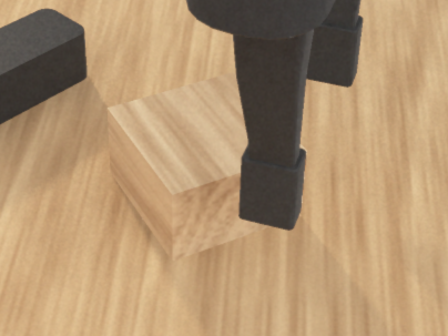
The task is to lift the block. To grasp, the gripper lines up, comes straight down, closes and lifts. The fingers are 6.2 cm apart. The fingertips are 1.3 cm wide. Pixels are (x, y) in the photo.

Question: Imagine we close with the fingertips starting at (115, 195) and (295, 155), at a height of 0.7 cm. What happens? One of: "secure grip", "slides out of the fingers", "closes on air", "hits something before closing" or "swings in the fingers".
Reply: secure grip
